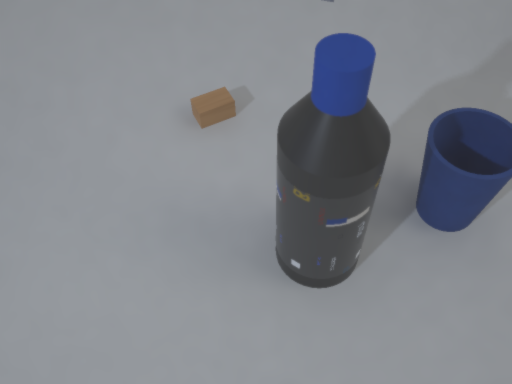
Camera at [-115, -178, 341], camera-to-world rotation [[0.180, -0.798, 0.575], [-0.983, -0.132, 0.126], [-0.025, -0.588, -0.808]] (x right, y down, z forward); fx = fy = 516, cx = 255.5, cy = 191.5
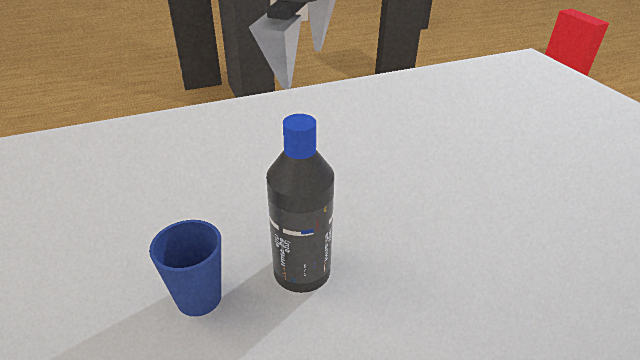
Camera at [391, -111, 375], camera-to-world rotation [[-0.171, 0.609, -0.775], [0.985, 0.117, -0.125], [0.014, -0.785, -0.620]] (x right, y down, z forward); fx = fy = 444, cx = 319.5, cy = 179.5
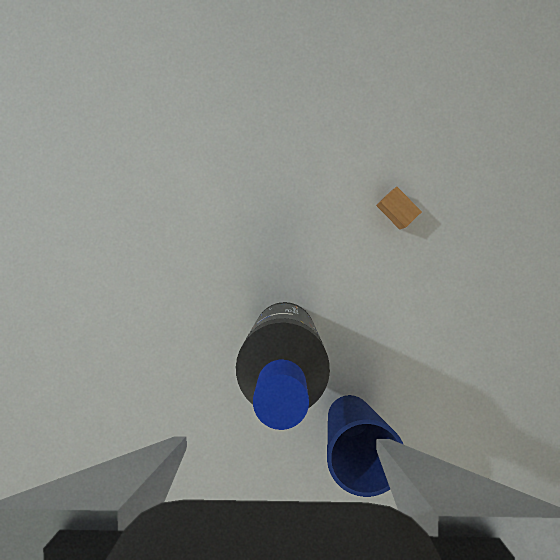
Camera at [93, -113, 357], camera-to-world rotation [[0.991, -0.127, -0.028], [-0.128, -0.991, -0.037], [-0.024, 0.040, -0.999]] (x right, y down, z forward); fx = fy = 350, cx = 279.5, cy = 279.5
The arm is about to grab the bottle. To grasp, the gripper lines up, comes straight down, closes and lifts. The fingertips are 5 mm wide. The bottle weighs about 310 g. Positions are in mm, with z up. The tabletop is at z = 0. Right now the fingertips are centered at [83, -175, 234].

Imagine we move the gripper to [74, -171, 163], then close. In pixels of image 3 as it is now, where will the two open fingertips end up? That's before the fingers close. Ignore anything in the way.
[207, 372] and [328, 373]

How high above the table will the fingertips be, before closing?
163 mm

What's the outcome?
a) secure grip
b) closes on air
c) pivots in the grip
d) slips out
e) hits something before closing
a
